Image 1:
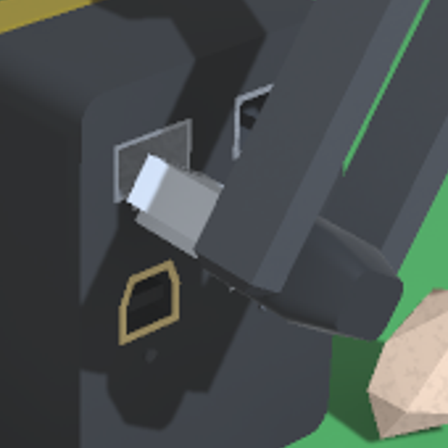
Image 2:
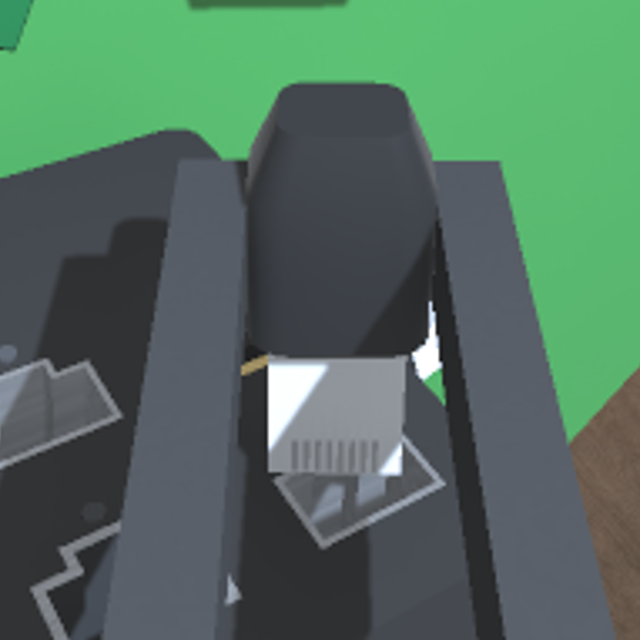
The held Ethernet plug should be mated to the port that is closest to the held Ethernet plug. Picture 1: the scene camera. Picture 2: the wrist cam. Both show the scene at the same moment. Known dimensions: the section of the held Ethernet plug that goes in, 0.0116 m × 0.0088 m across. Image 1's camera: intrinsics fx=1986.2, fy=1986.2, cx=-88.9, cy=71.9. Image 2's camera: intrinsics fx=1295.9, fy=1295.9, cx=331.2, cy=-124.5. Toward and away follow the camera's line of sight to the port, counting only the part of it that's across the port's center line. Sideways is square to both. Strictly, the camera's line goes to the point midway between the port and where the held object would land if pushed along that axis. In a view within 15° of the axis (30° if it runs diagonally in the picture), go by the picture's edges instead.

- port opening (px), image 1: (152, 160)
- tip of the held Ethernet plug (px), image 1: (163, 186)
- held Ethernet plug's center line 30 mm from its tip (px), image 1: (337, 286)
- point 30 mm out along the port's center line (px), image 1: (323, 249)
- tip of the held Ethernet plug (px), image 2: (333, 446)
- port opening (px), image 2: (359, 482)
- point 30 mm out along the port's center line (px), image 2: (386, 206)
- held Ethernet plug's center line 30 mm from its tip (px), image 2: (341, 163)
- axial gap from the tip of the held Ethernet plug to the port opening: 1 mm
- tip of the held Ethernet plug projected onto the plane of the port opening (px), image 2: (332, 458)
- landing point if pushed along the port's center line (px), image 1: (156, 182)
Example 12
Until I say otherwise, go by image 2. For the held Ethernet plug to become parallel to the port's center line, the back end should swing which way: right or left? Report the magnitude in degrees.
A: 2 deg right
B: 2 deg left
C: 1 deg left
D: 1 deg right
A
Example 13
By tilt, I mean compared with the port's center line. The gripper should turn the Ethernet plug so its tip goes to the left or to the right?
So the tip goes to the left.
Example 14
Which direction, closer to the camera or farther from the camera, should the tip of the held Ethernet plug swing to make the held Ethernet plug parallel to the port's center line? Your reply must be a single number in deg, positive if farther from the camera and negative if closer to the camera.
+2
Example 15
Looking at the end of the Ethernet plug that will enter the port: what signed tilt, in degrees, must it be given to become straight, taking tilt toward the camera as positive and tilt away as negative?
-2°
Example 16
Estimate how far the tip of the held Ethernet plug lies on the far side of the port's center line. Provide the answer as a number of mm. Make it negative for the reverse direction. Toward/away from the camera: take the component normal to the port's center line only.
+2
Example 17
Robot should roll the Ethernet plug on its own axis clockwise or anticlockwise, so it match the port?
anticlockwise
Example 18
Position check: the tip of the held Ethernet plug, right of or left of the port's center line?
left
